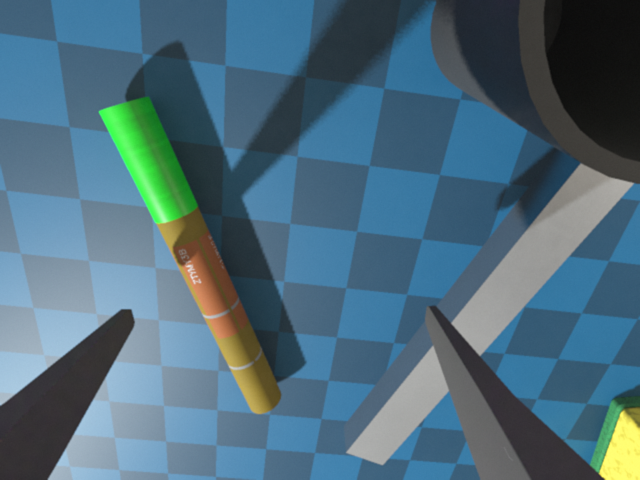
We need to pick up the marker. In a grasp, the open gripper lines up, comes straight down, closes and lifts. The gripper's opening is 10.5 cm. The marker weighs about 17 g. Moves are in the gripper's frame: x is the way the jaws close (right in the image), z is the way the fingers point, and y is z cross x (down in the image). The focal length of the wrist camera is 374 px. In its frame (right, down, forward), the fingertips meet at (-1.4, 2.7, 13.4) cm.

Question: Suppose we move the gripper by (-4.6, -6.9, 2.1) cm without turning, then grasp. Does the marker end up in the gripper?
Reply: Yes.

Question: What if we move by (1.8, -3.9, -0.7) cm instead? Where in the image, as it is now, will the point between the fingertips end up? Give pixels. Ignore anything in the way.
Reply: (331, 221)

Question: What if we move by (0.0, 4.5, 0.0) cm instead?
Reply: (285, 405)
